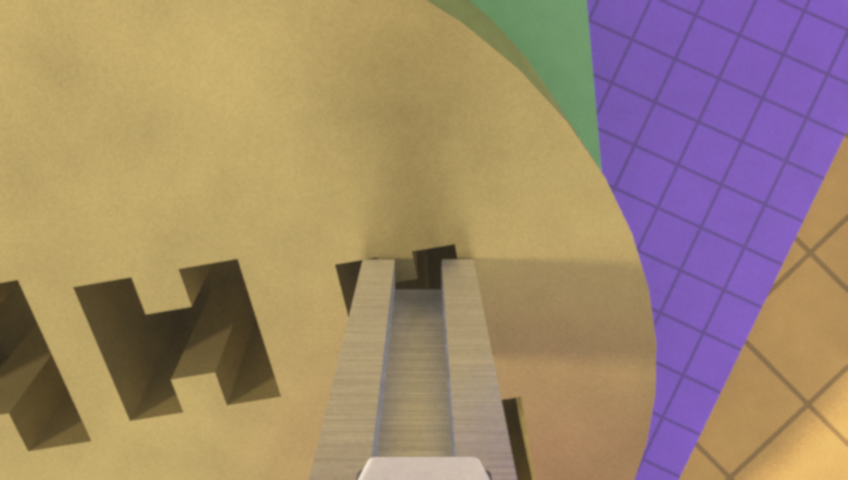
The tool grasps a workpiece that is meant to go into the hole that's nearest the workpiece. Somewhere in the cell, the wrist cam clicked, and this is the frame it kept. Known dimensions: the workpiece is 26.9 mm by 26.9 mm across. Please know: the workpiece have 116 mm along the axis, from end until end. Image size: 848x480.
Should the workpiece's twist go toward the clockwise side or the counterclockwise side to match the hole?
counterclockwise
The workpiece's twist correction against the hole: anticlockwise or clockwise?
The twist correction is anticlockwise.
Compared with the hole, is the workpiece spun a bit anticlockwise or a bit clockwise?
clockwise
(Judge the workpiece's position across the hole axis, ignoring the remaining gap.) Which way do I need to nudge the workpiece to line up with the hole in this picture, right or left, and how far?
Left, 3.0 mm
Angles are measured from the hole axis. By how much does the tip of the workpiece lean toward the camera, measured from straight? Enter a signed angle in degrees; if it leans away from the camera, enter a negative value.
-9°
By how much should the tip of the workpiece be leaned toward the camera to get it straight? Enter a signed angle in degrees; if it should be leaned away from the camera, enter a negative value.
9°
